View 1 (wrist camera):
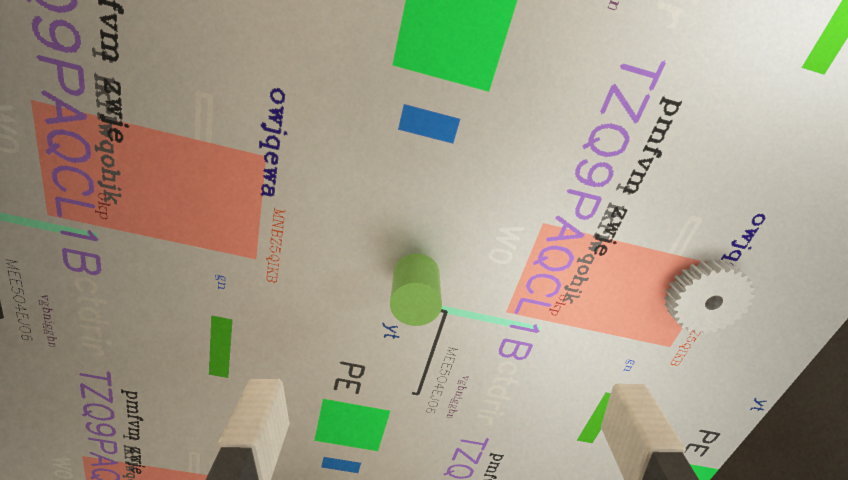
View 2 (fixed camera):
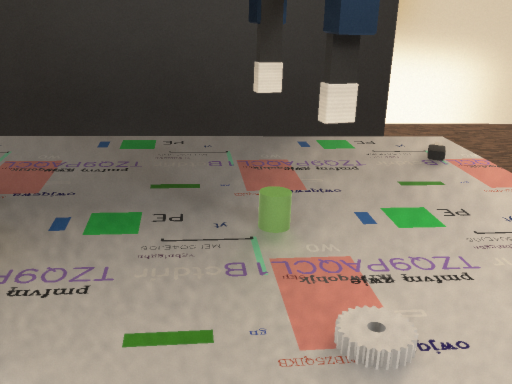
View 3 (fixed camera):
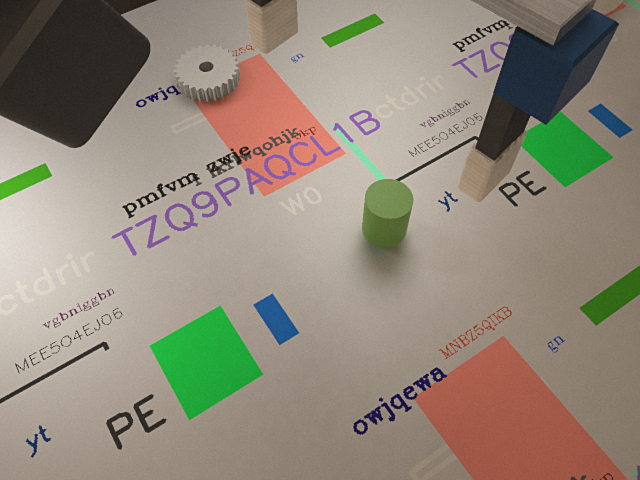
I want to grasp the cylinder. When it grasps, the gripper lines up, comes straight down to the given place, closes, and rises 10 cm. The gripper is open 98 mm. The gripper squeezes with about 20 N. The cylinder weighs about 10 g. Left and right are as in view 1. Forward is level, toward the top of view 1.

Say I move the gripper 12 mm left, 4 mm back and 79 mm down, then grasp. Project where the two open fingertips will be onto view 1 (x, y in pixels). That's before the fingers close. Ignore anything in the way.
(309, 277) and (515, 281)

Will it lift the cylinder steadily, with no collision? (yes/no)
yes

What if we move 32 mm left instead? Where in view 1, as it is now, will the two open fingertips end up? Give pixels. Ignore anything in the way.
(182, 402) and (503, 406)

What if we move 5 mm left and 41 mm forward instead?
(245, 289) and (616, 295)

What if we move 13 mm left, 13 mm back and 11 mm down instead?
(262, 404) and (547, 408)
